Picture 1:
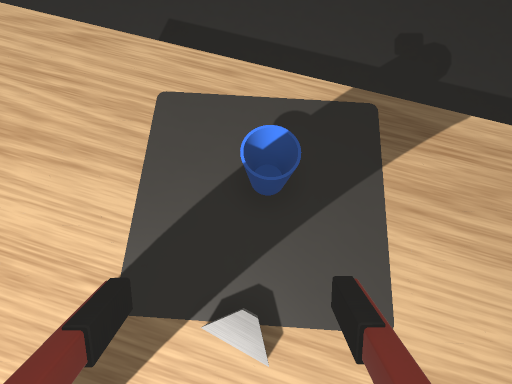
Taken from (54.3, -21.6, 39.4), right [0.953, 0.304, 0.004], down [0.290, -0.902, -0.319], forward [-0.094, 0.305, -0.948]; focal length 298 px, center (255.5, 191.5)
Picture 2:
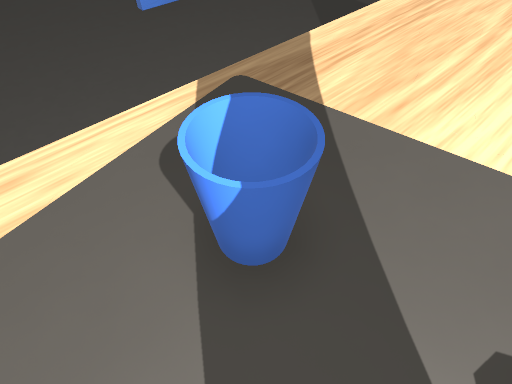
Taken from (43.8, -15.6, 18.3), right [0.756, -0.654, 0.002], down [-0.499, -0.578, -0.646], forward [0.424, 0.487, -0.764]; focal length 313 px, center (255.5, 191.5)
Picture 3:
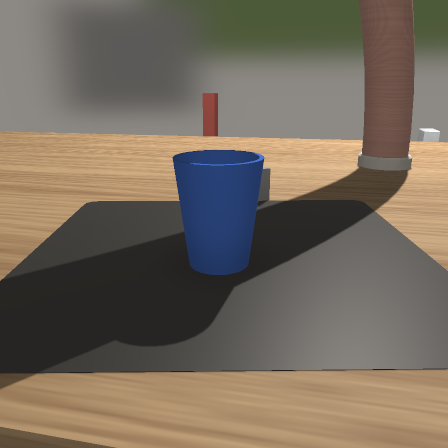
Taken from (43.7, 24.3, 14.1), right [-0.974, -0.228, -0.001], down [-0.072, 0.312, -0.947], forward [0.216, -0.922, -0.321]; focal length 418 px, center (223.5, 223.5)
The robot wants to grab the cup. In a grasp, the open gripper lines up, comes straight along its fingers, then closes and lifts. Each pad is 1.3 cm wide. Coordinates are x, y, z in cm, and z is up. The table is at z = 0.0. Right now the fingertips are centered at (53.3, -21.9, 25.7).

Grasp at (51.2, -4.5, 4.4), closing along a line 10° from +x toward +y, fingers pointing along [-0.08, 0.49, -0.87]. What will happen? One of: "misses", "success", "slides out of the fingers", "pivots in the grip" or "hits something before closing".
success
